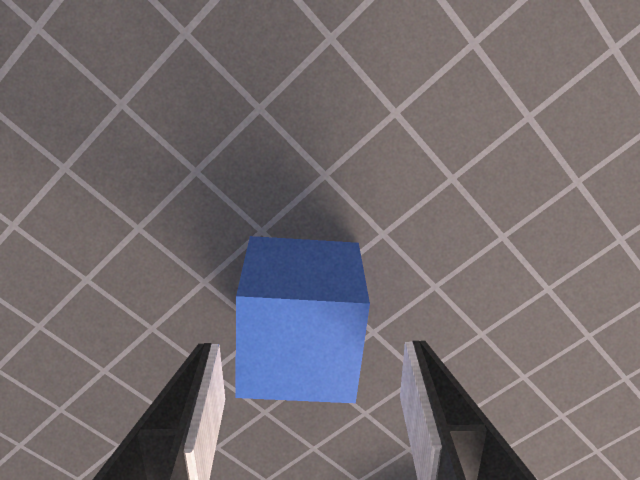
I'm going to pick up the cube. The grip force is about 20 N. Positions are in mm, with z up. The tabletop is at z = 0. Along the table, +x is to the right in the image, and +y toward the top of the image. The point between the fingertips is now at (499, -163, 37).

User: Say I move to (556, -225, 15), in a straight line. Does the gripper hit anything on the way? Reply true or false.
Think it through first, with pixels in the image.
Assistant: Path of the gripper's tip: (312, 370) to (480, 466)
Height above the table: 37 mm to 15 mm
After 21 mm, a finger hits the cube at (279, 377).
Answer: true

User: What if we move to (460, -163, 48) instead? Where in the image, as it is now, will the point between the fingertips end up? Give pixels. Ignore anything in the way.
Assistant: (139, 405)

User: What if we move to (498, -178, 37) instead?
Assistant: (307, 415)

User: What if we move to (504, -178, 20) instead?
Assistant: (329, 371)

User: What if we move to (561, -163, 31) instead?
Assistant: (551, 350)

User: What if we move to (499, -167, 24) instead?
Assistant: (312, 346)

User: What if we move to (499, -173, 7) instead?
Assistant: (312, 329)
